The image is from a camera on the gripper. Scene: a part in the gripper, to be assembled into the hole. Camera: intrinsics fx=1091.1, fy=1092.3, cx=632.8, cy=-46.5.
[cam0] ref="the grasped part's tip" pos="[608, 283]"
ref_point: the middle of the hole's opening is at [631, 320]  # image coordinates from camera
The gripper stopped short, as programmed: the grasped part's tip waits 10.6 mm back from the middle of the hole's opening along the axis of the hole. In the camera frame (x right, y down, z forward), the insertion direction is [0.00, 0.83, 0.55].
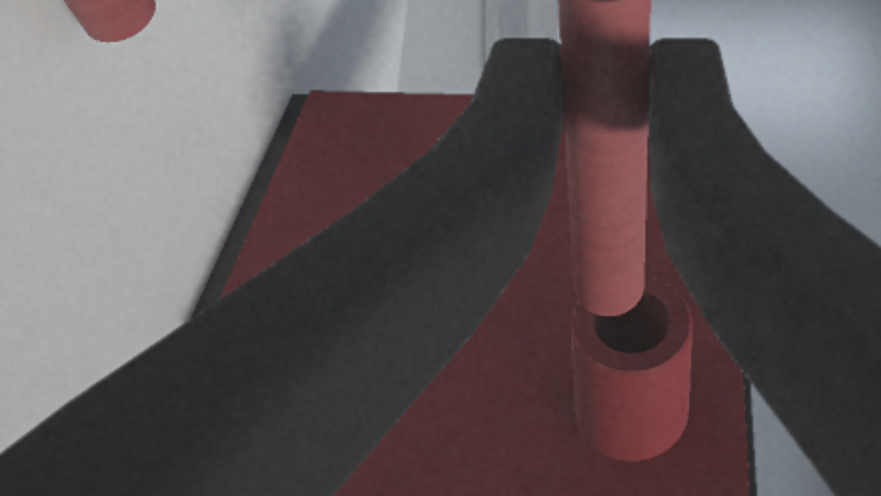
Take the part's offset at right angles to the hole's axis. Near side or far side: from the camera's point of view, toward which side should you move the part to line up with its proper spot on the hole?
Far side
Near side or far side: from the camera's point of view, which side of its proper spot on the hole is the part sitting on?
Near side
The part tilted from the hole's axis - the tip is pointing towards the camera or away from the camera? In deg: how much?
away, 8 degrees
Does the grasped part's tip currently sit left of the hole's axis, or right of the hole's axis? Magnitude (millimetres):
left, 2.9 mm
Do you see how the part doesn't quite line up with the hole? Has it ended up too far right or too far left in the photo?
It's ended up too far left.
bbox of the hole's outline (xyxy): [593, 290, 669, 353]
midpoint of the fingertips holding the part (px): [606, 78]
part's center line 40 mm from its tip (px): [605, 67]
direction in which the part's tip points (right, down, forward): [-0.01, 0.75, 0.66]
